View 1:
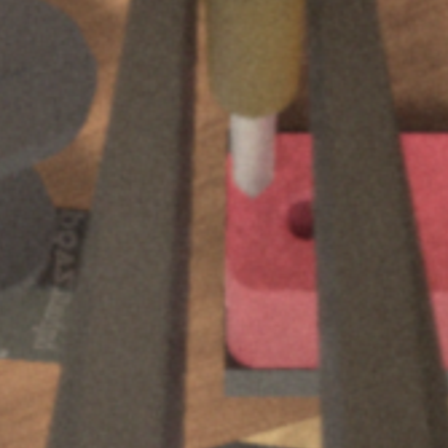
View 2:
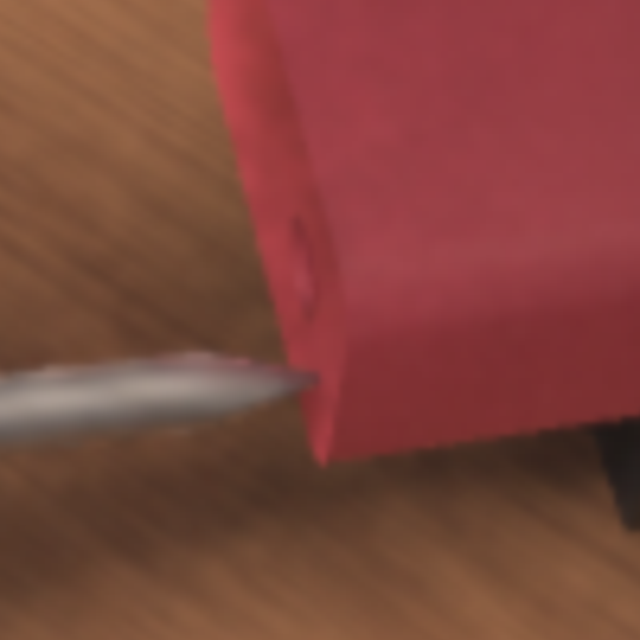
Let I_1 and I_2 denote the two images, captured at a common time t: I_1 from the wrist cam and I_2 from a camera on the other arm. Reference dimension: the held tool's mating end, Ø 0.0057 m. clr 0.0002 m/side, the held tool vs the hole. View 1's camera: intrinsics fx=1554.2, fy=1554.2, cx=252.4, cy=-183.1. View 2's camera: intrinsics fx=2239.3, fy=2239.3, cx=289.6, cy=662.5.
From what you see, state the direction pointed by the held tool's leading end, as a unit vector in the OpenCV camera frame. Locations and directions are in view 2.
[0.96, -0.14, 0.23]
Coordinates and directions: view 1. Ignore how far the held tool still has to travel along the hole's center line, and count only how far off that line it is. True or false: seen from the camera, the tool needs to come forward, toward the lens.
True
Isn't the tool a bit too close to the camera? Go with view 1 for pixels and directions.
No
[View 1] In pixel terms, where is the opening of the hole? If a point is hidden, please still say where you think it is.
[307, 217]
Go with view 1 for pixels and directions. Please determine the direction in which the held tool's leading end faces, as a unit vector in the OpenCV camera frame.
[0.00, 0.58, 0.82]
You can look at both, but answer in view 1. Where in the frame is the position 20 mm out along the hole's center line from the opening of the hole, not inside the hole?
[313, 148]
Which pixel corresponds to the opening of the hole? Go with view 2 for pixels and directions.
[303, 269]
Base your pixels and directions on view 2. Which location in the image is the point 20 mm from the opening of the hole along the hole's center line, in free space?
[30, 307]
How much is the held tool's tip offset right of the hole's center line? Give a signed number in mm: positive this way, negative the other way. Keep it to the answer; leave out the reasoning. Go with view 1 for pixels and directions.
-8
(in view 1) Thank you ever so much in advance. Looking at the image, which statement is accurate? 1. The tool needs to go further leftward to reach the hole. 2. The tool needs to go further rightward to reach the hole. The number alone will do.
2
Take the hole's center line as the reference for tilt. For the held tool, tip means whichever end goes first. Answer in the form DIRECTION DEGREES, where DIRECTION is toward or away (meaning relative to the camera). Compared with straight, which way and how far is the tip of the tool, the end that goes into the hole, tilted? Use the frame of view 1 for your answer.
away 4.4
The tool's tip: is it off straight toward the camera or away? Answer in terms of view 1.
Away, by 4.4°.
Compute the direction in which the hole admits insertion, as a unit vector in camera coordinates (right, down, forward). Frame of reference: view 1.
[-0.01, 0.64, 0.77]
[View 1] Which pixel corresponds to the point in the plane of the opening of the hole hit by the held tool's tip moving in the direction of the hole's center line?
[252, 196]
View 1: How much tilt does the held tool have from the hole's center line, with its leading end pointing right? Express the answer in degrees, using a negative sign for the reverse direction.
+0.4
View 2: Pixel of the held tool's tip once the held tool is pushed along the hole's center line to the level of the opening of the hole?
[322, 377]
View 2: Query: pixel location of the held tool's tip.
[319, 378]
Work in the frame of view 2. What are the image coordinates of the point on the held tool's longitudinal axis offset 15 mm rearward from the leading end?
[117, 401]
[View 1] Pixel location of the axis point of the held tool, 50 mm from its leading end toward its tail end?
[252, 27]
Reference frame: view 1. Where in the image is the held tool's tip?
[252, 196]
